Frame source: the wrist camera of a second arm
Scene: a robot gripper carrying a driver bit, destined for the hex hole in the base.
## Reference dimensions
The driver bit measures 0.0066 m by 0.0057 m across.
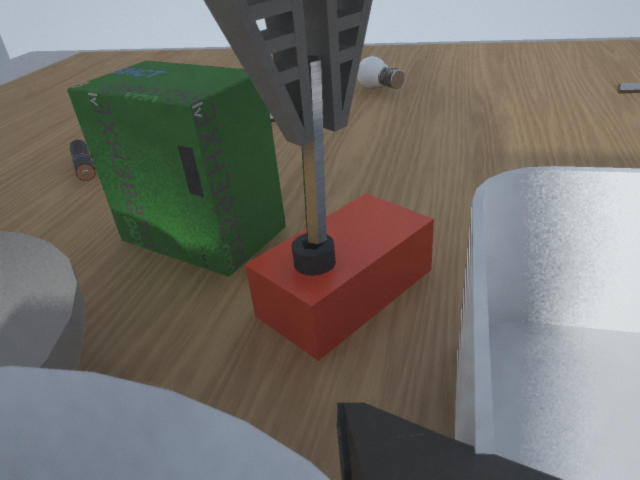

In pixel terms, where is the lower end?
(316, 239)

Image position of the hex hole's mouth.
(312, 242)

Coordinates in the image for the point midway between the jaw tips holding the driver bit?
(317, 133)

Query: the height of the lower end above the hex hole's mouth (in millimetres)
3.9 mm

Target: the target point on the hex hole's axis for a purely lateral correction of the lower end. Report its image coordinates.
(311, 232)

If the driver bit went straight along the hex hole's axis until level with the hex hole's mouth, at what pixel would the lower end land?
(317, 249)

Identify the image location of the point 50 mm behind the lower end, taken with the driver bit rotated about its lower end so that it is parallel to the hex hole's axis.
(299, 75)

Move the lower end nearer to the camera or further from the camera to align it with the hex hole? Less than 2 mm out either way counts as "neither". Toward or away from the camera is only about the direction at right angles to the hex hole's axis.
further

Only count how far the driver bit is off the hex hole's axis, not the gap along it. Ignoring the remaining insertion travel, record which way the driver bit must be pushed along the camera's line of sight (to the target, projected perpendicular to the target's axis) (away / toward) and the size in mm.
Away, 4.1 mm

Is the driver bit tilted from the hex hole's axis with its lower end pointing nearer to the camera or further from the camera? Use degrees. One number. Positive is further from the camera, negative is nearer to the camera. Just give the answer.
0

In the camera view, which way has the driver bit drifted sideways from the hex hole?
To the right

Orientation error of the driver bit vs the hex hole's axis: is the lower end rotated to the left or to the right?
left
